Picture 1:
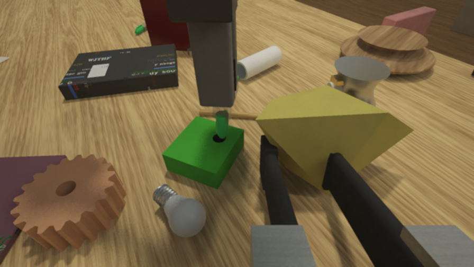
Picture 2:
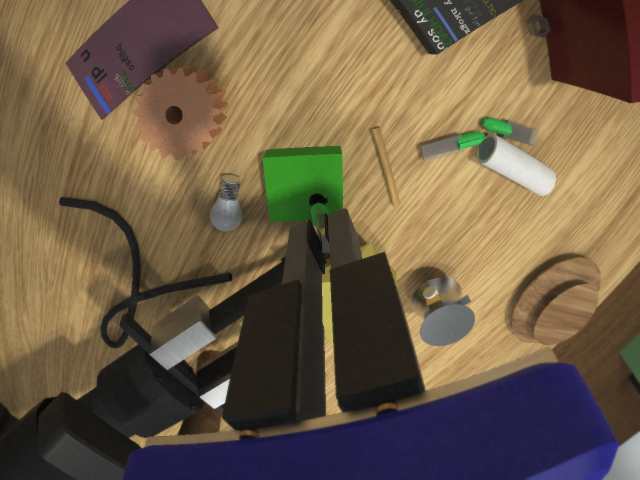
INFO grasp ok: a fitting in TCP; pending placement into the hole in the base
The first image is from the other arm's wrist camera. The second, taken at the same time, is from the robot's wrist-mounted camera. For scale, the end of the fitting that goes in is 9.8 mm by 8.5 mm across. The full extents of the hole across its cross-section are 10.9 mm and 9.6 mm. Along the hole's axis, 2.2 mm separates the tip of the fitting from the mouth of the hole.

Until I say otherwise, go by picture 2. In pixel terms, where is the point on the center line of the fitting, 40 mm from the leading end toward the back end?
[326, 242]

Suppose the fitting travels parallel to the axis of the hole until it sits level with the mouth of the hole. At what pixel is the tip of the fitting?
[317, 205]

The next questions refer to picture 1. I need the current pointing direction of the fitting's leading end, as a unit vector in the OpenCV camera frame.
[-0.02, 0.80, 0.61]

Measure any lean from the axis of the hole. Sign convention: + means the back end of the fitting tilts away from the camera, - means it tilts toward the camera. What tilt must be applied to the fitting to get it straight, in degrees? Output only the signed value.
-5

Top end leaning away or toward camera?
away

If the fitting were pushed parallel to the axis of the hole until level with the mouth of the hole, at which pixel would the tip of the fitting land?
[222, 138]

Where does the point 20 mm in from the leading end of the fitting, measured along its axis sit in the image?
[222, 112]

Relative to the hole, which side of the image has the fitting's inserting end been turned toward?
Left

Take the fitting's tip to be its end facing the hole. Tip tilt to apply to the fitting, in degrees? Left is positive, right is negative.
-3°

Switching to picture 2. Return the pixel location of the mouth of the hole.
[317, 201]

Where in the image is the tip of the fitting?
[317, 206]

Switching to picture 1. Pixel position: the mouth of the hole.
[219, 138]

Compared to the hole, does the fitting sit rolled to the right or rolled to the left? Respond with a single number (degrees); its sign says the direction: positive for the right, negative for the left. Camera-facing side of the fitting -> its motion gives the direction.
0

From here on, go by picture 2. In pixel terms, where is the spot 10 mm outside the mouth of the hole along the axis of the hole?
[317, 208]

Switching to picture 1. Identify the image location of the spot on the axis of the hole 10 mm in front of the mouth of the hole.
[218, 127]

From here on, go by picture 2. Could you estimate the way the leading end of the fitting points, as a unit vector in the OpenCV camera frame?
[-0.11, -0.51, 0.86]

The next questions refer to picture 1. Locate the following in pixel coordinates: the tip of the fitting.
[222, 136]

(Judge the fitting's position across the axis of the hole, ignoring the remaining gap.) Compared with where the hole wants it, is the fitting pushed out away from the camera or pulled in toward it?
Pulled in
